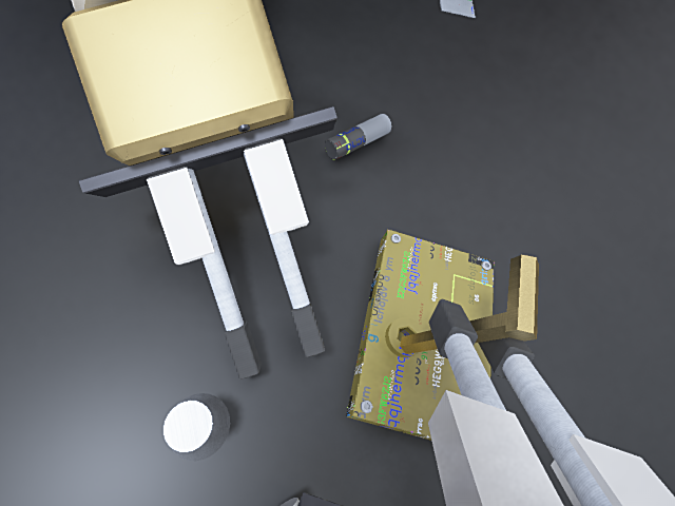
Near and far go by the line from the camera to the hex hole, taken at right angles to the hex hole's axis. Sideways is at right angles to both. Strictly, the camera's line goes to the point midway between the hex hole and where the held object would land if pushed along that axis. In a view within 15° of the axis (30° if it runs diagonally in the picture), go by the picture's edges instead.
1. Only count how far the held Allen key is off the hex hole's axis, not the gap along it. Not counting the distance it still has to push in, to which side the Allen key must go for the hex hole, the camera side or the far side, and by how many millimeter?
To the far side, 3.0 mm.
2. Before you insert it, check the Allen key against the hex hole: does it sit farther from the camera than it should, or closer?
Closer
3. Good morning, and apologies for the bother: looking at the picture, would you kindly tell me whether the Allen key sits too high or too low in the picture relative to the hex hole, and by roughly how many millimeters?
Too low, by 3.6 mm
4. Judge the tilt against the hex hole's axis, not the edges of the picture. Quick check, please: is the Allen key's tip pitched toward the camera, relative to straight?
Yes
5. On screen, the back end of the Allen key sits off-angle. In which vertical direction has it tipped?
Down
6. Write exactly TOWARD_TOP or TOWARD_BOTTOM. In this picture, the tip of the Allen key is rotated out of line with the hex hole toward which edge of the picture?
TOWARD_TOP
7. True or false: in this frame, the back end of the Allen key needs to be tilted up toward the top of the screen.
True
